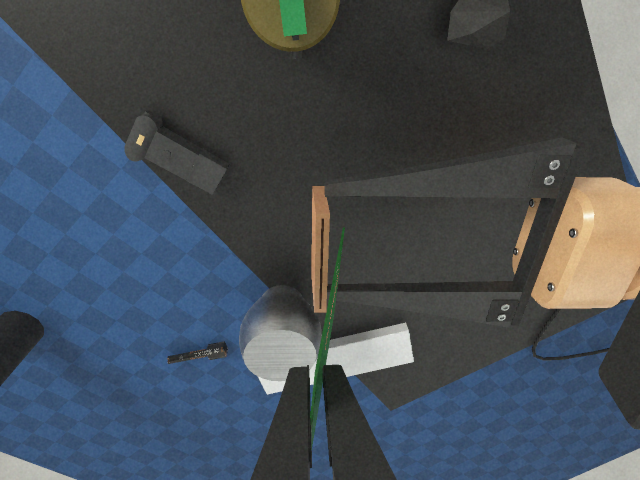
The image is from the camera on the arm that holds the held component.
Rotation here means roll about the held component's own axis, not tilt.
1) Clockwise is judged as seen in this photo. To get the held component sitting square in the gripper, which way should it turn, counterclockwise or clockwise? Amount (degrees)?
6.3° counterclockwise
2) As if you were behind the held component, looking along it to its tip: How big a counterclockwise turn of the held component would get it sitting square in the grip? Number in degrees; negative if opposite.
6.3
